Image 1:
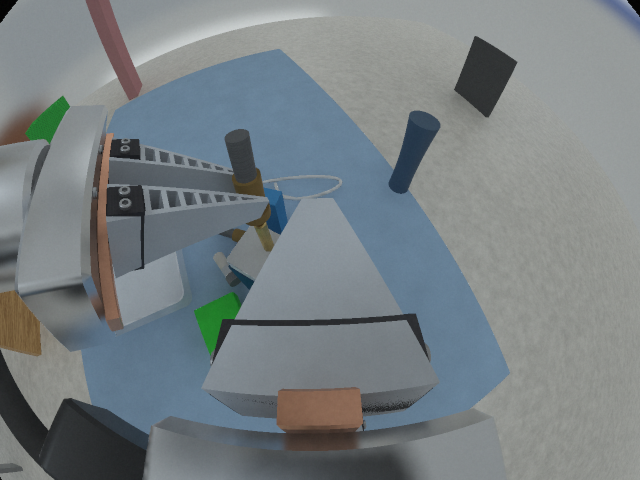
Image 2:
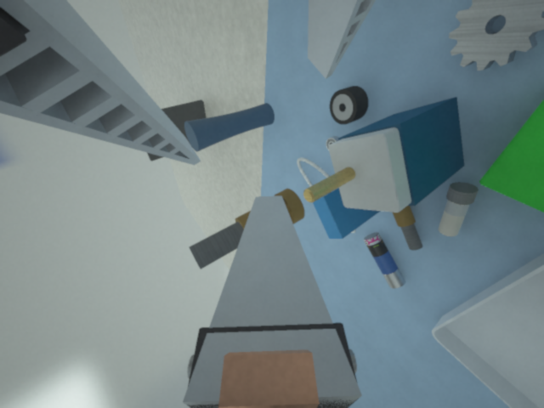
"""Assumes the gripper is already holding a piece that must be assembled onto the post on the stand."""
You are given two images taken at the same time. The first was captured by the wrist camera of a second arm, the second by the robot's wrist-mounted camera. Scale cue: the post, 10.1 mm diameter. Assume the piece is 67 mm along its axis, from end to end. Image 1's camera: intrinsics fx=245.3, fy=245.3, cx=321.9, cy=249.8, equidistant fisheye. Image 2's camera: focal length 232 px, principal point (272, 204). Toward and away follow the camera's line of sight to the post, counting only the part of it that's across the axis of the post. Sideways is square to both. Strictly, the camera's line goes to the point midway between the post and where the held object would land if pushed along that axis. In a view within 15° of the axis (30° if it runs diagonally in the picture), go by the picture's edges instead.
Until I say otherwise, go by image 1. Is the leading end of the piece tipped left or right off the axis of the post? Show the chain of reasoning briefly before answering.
Leading end at (256, 214)
50 mm back along its center line: (242, 159)
If it were straight, that would be at (238, 166)
The difference has a component of 5.6 px right
At about 1.77 px/mm, that's 5.6 / 1.77 = 3.2 mm
Its back end leans asin(3.2 / 50) = 4° that way, so its leading end points left
Answer: Left

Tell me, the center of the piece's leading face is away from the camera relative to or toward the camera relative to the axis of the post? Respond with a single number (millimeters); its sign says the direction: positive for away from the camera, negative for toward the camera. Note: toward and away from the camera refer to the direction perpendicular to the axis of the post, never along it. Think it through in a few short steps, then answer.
Image 1: leading end at (256, 214), post at (259, 222)
Image 2: leading end at (294, 203), post at (307, 196)
Let g be the gap along the axis, d the offset away from image 1's camera, and s the offset to the right in image 1
s ≈ 0.0 mm
In image 1 it looks 6.4 mm out along the axis: 0.55 g + 0.83 d = 6.4
In image 2 it looks 9.6 mm out along the axis: 0.82 g + 0.48 d + 0.32 s = 9.6
Solving: g = 11.8 mm, d = -0.1 mm
Answer: -0.1

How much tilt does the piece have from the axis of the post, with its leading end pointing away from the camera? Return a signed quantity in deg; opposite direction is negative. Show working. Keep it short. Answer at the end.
If it were straight, the piece would be seen about 36° from end-on
It's seen about 41° from end-on
Its back end leans 41 - 36 = 5° away from the camera, so its leading end points toward the camera
Answer: -5
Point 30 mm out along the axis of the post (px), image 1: (250, 199)
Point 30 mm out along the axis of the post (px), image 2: (271, 216)
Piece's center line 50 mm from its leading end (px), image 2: (223, 242)
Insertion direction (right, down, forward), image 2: [0.79, -0.41, 0.45]
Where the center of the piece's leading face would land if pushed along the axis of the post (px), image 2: (307, 196)
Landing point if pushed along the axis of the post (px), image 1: (259, 222)
